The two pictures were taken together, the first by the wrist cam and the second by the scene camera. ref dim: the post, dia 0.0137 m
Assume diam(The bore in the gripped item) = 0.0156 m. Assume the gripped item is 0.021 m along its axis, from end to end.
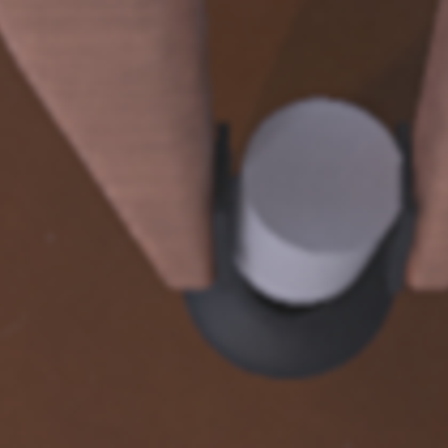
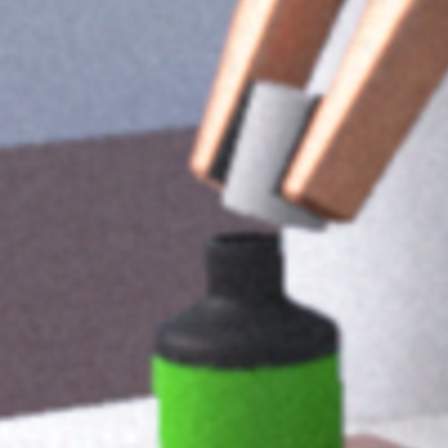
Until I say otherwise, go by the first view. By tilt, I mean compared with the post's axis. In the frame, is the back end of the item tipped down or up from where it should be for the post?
up
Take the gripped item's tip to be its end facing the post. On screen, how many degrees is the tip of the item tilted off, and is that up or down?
17°, down
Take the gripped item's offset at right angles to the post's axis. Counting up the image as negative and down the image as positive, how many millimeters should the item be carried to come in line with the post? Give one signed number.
+5.6 mm
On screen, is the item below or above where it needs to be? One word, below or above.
above
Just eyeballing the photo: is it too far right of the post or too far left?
It's too far right.
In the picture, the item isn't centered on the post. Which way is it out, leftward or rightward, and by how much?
Rightward, 1.0 mm
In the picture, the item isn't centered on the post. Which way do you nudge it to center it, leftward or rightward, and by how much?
Leftward, 1.0 mm
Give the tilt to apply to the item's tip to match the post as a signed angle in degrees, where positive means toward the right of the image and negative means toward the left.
+6°
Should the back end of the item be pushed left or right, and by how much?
Left, 6°
